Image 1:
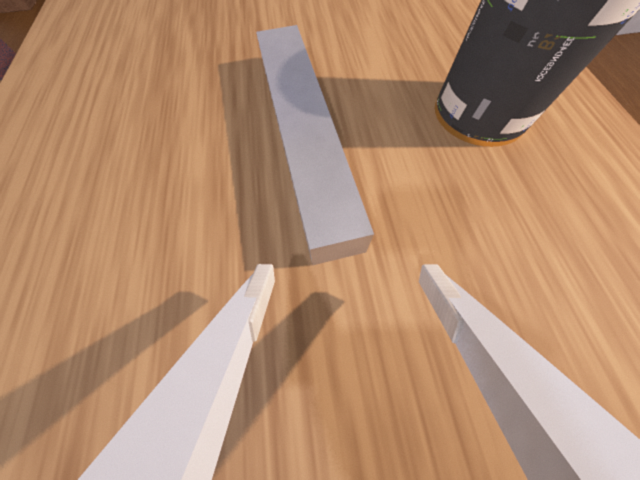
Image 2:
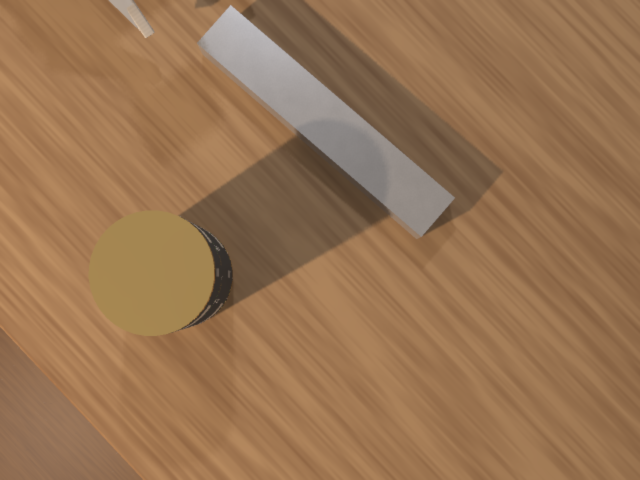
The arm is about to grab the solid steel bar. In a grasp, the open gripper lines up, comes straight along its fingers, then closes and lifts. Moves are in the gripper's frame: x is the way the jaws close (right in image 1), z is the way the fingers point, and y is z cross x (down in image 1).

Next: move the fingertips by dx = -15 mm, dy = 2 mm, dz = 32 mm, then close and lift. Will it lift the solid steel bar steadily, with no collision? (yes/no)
no

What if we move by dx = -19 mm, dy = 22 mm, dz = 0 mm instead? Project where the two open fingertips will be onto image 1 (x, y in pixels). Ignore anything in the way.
(242, 307) and (375, 308)

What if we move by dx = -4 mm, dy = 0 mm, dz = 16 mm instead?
(272, 256) and (402, 256)

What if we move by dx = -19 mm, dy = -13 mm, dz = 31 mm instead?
(248, 225) and (371, 224)

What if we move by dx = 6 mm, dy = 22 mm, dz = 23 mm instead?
(293, 282) and (410, 282)

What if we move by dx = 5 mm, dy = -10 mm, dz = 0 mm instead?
(282, 256) and (434, 256)
